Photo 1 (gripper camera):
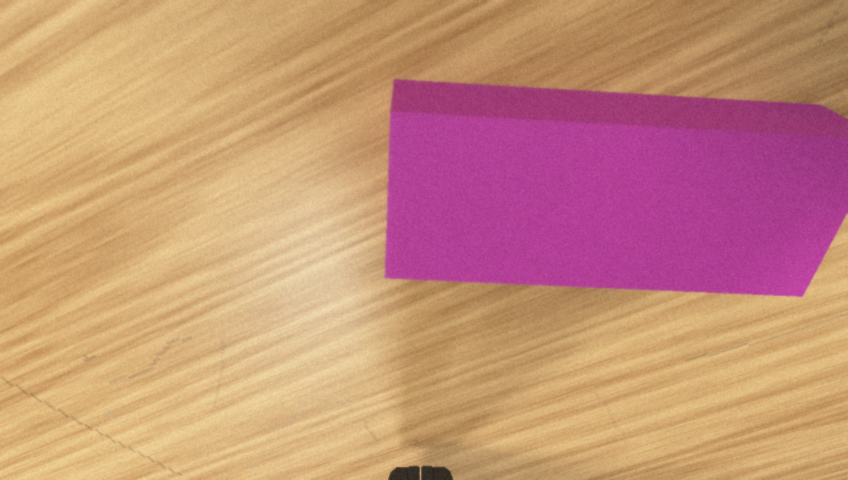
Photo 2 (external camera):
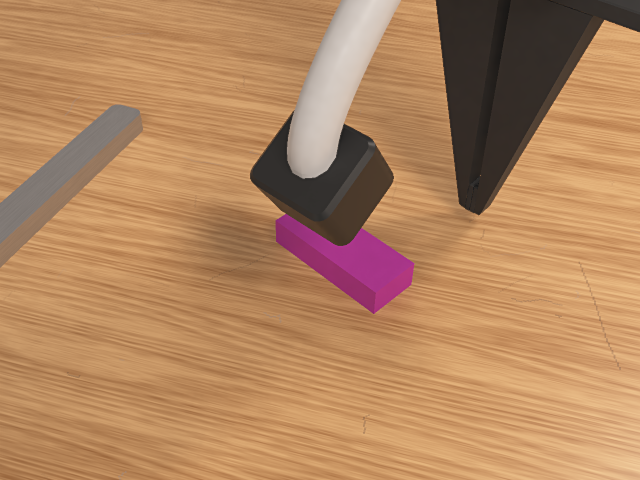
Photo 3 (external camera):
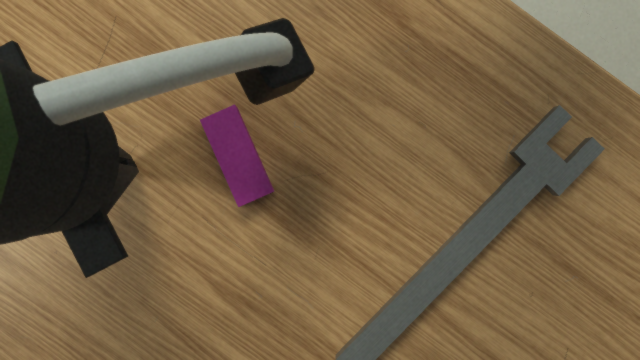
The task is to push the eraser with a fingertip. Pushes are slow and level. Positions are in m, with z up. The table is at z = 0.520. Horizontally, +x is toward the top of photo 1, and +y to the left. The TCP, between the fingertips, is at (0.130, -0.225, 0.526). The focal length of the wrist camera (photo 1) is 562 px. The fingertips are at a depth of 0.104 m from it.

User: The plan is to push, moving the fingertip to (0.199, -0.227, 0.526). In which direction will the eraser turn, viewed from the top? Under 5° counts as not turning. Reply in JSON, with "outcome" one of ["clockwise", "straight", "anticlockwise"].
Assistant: {"outcome": "clockwise"}
